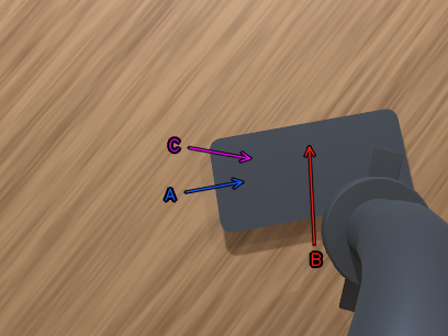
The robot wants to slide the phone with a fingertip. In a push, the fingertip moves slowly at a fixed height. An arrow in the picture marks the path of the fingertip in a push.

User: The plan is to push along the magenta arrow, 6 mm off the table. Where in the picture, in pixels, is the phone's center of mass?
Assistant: (310, 169)

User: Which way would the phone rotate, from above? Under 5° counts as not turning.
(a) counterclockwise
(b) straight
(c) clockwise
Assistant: b
